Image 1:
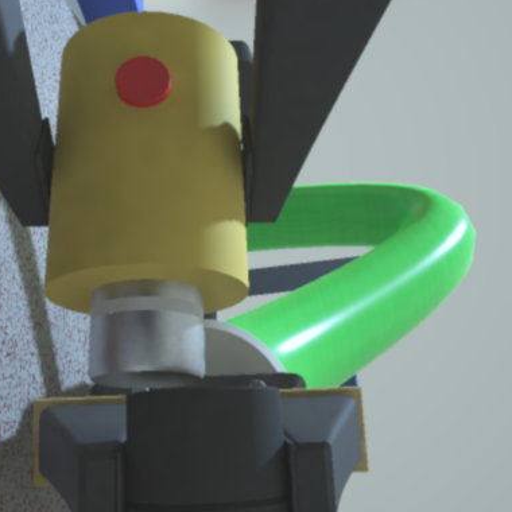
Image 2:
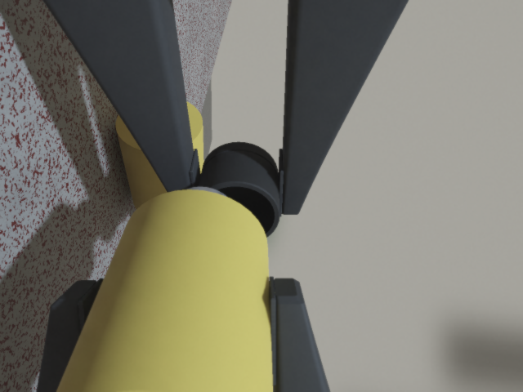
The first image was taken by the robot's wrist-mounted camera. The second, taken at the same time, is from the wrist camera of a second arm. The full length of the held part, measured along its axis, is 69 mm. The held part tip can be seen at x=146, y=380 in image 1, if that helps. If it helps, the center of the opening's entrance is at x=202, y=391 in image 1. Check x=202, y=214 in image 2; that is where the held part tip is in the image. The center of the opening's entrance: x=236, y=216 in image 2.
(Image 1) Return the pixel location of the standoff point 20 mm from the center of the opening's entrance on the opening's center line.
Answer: x=199, y=282
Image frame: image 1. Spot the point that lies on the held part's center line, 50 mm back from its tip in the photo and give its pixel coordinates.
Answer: x=149, y=142
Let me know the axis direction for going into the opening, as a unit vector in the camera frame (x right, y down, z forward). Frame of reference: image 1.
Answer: [0.04, 0.94, -0.34]
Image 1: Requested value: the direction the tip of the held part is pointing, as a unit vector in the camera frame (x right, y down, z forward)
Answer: [0.02, 0.91, -0.41]
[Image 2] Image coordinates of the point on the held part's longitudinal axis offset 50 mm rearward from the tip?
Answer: x=177, y=356
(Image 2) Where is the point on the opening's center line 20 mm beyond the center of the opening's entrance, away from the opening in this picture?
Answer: x=233, y=263
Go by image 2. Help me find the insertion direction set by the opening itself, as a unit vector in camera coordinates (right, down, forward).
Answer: [0.00, -0.62, 0.78]
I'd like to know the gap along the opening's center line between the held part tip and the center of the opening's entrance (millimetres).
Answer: 2.6 mm
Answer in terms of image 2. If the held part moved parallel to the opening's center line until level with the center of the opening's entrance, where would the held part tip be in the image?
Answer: x=203, y=208
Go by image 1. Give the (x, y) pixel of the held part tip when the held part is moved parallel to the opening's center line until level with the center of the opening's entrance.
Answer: x=146, y=394
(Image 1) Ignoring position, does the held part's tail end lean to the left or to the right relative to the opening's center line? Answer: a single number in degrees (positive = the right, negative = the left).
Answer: 1
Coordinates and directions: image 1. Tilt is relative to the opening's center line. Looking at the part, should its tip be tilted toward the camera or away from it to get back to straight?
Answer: away
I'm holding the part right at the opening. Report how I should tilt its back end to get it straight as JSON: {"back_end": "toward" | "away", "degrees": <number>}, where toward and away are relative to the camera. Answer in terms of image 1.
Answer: {"back_end": "toward", "degrees": 5}
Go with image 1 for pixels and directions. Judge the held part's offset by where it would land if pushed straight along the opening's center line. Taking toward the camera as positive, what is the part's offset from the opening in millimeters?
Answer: -3.4 mm
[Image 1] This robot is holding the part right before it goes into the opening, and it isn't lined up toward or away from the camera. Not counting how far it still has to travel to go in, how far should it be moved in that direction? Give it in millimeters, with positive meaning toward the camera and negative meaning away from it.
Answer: +3.4 mm
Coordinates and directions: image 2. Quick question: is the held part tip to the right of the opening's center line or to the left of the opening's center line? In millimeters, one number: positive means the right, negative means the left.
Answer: -10.7
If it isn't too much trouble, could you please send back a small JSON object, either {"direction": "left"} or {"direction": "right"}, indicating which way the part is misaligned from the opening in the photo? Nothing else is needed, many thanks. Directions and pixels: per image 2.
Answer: {"direction": "left"}
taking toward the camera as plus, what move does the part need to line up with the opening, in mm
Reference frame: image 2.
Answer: -1.5 mm
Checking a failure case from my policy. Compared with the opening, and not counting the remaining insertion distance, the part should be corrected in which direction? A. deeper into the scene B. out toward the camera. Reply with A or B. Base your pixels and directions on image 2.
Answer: A
